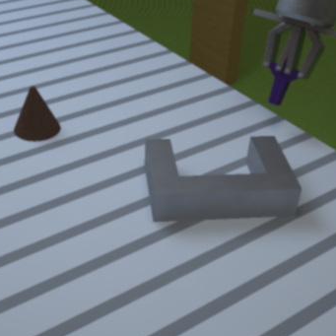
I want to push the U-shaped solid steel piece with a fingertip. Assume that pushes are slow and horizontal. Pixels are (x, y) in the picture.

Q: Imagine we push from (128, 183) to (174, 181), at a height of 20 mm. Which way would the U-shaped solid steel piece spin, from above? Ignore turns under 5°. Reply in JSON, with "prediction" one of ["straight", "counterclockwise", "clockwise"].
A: {"prediction": "straight"}
